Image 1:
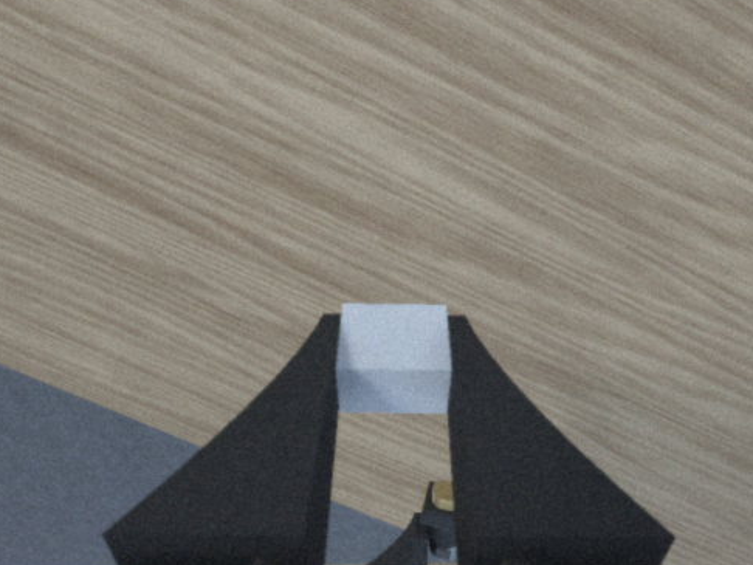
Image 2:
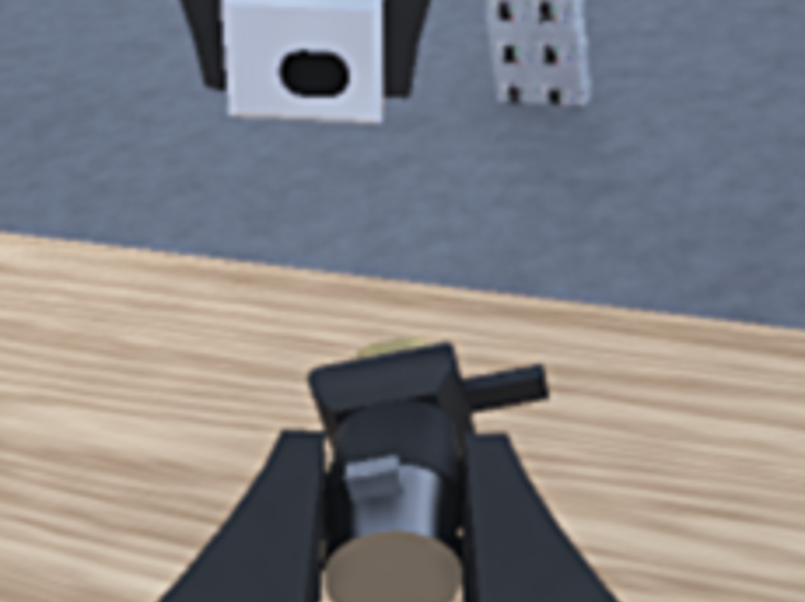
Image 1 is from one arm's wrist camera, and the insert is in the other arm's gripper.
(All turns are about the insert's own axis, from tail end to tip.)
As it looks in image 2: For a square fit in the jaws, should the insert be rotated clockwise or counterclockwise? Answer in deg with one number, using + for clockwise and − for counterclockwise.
14
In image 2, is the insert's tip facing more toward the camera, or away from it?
Away
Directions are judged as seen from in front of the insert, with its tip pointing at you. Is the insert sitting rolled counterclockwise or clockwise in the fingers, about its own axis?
Clockwise
